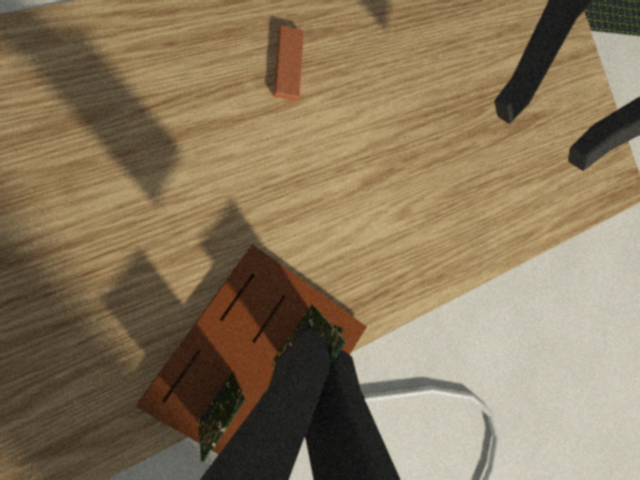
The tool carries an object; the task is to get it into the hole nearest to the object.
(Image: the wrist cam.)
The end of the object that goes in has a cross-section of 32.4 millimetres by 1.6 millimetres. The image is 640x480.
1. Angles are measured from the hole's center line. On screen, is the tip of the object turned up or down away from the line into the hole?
up
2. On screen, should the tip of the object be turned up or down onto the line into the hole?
down
